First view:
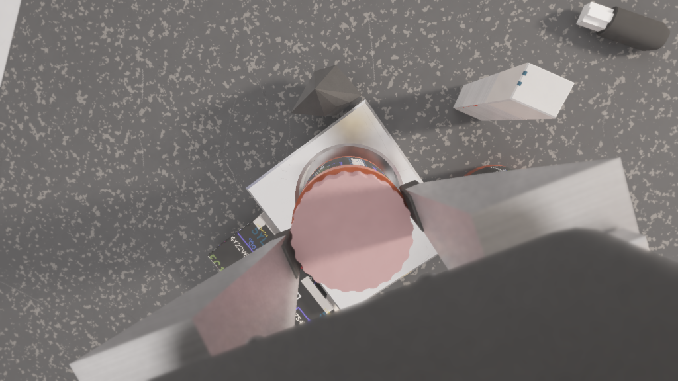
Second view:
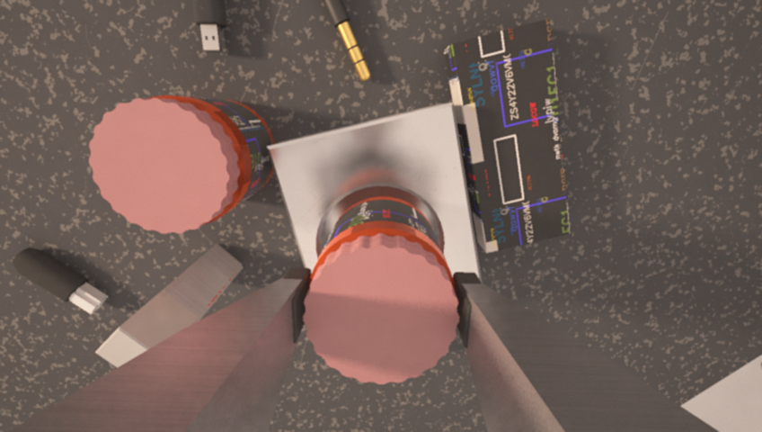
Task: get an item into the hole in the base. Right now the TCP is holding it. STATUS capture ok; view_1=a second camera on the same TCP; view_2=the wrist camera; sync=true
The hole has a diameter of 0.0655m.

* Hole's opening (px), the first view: (349, 198)
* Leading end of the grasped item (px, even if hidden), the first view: (347, 200)
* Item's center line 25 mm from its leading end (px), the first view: (349, 210)
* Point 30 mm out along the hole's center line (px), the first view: (348, 209)
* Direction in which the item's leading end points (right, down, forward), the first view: [0.01, -0.19, 0.98]
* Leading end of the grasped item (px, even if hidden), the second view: (382, 247)
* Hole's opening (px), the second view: (380, 246)
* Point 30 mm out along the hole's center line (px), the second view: (381, 270)
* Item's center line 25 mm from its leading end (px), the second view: (382, 266)
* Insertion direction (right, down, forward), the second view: [-0.02, -0.29, 0.96]
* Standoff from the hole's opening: 2.8 mm
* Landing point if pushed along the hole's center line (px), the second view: (382, 245)
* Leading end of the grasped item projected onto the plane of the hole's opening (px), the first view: (348, 199)
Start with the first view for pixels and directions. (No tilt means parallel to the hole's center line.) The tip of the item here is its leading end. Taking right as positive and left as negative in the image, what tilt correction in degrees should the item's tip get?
2°
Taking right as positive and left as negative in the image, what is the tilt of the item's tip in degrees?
-2°
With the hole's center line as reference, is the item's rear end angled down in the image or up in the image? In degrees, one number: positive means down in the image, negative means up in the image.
0
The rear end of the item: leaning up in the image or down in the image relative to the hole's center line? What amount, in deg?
0°
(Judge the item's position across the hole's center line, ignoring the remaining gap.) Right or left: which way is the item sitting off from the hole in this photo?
left
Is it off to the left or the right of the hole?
left
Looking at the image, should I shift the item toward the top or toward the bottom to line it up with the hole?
Shift it toward the top of the image.
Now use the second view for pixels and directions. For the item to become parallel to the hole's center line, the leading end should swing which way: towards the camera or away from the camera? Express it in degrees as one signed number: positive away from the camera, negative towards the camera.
-1
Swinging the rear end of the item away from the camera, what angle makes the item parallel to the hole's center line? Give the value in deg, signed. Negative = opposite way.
1
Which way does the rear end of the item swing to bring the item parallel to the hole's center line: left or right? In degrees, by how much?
2° right
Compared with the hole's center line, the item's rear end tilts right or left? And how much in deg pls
2° left
